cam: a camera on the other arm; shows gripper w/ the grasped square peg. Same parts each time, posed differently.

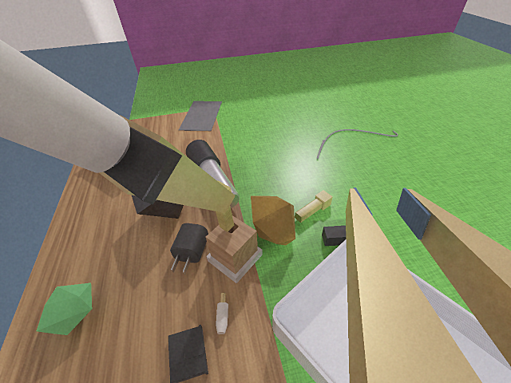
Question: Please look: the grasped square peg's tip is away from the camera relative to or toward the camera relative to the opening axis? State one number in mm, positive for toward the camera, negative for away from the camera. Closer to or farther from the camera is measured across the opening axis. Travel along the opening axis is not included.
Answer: +2.4
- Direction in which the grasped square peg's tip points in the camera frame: [0.07, 0.69, 0.72]

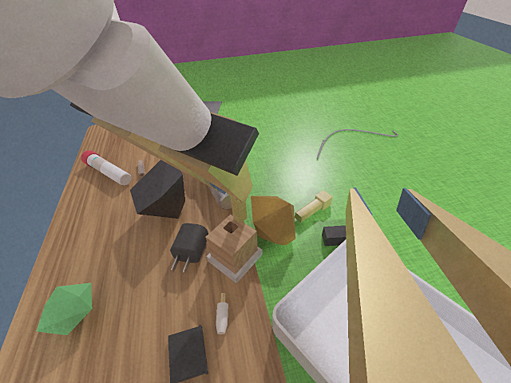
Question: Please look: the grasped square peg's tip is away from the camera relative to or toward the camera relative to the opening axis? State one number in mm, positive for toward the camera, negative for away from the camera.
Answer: -9.6
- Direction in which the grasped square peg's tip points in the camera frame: [0.04, 0.71, 0.70]

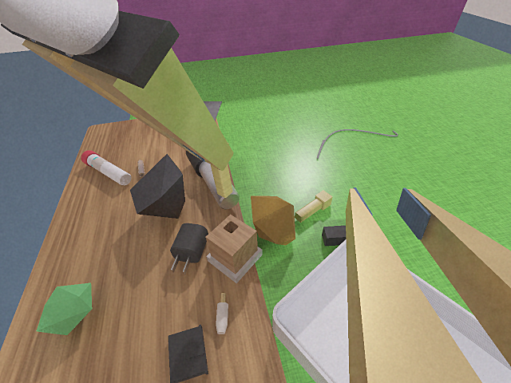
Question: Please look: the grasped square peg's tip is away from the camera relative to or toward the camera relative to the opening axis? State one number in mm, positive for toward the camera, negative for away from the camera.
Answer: -8.3
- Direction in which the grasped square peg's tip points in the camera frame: [0.08, 0.72, 0.69]

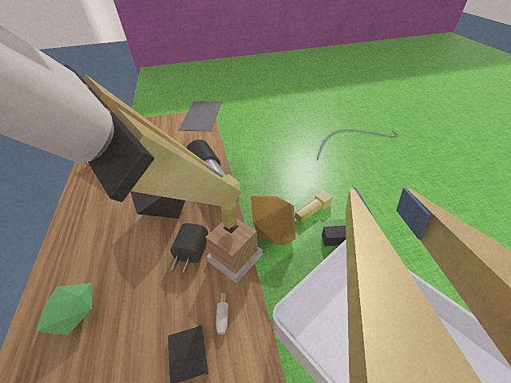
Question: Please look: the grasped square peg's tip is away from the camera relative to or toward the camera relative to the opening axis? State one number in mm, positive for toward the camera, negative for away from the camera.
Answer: +2.8
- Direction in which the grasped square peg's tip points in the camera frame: [-0.02, 0.76, 0.66]

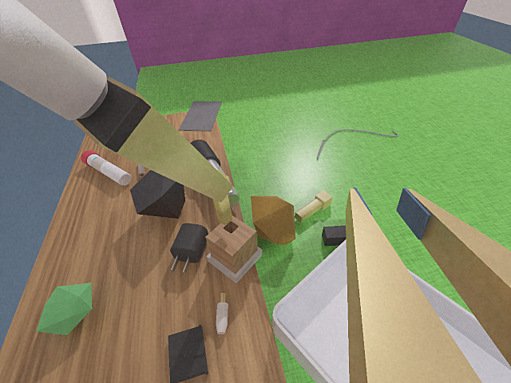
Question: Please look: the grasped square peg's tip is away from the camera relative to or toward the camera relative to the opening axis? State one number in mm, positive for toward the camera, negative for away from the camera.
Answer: +1.0
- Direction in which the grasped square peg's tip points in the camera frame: [0.07, 0.74, 0.67]

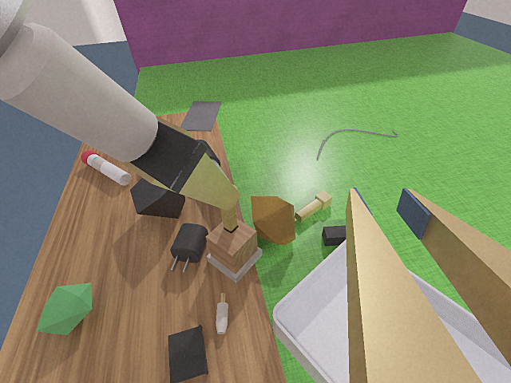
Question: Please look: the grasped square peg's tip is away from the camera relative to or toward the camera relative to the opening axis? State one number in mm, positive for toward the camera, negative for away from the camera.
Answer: 0.0
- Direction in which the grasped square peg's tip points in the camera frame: [0.03, 0.71, 0.71]

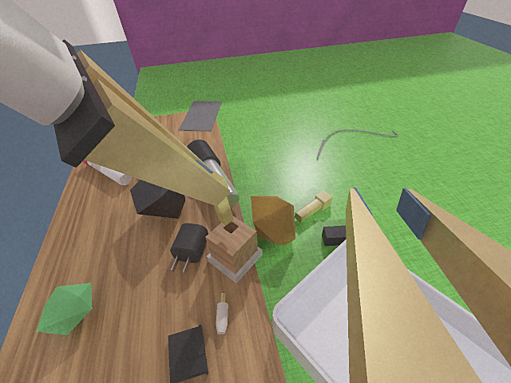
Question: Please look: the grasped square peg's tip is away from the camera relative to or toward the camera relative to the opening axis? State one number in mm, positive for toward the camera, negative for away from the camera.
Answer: +2.7
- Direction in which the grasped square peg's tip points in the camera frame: [0.13, 0.69, 0.71]
